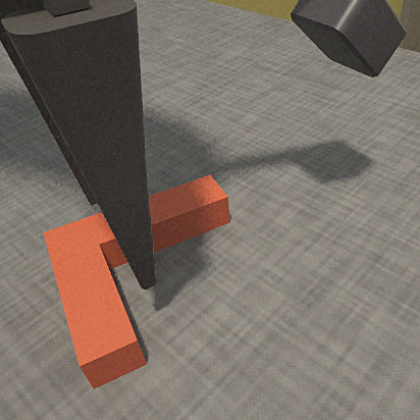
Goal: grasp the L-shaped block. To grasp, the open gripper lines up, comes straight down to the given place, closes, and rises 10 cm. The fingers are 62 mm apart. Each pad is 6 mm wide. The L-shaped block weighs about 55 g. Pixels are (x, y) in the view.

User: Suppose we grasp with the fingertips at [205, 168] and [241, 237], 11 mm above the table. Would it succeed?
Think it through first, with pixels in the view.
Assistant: Way in: clear.
The fingers overlap it by 8 mm from their tips.
Width at the pads: 22 mm
Once gripped, the pads press on it head-on.
Weight: about 55 g
Center of mass: [126, 256], 60 mm horizontally from the middle of where it's gripped
The pads can hold that.
Answer: Yes.
